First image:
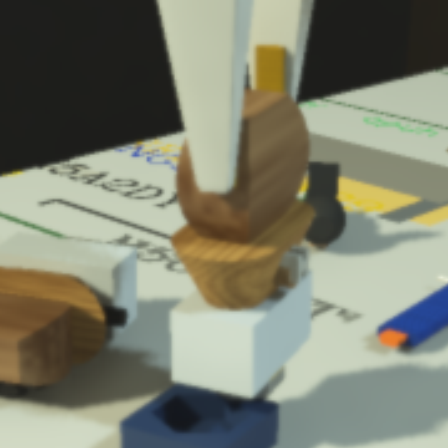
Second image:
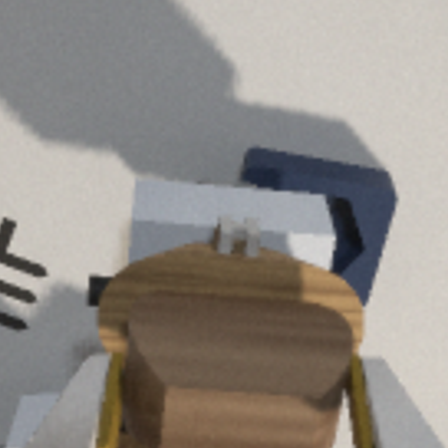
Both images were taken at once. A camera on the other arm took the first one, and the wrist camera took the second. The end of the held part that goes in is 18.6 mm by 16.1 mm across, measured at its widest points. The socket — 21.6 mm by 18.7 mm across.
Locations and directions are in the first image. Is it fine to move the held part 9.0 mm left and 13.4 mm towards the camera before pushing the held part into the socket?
Not yet. Swing the held part's tail end 3° away from the camera, pivoting on its tip. Roll it 5° clockwise, as seen from its tail end. Then make that move, and slide it straight in.
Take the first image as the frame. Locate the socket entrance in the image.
(201, 413)
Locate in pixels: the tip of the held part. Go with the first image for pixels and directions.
(243, 382)
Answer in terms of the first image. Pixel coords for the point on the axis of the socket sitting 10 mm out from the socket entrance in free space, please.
(202, 370)
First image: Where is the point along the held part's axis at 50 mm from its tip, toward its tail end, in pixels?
(245, 164)
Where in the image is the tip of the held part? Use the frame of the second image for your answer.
(222, 220)
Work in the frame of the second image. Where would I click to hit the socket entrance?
(308, 240)
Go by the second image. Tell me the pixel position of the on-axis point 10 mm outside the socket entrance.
(311, 264)
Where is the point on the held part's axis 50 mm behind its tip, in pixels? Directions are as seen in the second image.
(235, 372)
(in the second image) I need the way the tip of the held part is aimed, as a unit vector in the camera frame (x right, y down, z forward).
[-0.02, -0.50, 0.86]
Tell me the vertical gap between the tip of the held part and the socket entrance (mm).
1.3 mm
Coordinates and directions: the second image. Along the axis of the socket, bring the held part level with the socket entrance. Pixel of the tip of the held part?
(223, 217)
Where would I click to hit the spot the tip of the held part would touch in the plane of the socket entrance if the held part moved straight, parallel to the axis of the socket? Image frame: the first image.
(243, 388)
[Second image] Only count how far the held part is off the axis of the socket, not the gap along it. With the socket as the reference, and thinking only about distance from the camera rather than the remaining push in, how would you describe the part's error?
Closer to the camera than the target
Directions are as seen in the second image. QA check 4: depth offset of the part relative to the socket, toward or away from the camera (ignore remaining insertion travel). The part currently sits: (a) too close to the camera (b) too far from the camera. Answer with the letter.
a
